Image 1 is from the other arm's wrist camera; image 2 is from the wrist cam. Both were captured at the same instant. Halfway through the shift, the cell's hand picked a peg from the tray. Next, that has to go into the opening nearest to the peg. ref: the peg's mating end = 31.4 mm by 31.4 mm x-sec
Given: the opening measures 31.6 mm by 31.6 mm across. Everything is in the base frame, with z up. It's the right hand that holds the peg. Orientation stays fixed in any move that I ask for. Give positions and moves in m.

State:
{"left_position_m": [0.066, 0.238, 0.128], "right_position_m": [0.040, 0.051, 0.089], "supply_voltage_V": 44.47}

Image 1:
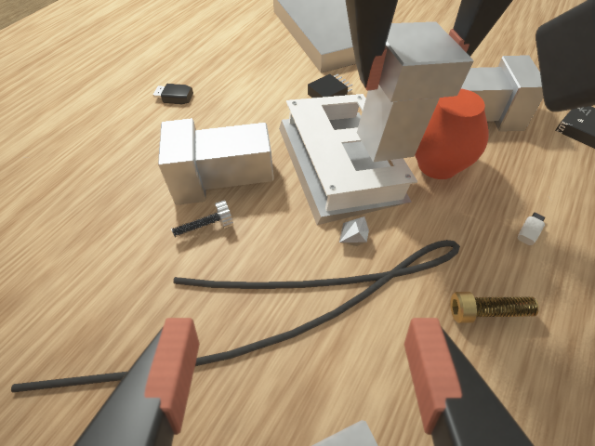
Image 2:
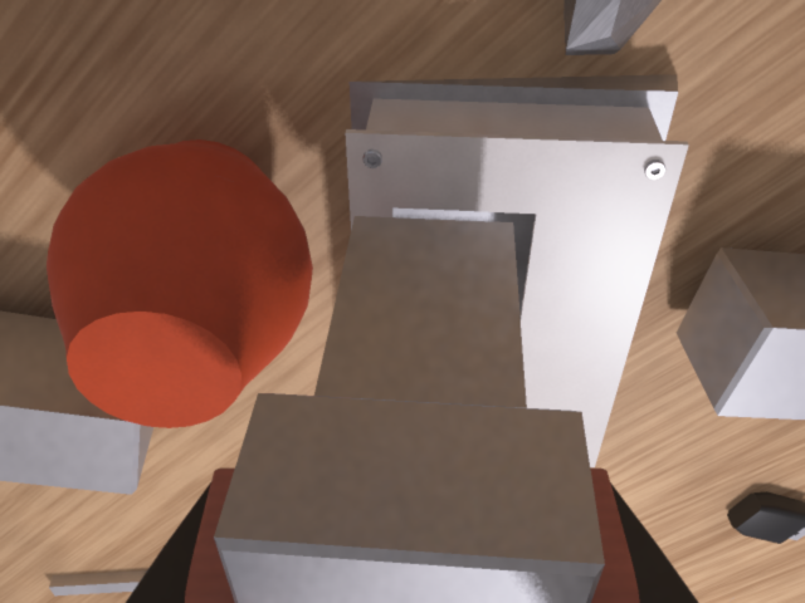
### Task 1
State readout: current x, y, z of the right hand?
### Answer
[0.040, 0.051, 0.089]
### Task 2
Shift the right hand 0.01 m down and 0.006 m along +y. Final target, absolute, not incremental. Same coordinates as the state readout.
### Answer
[0.040, 0.057, 0.079]
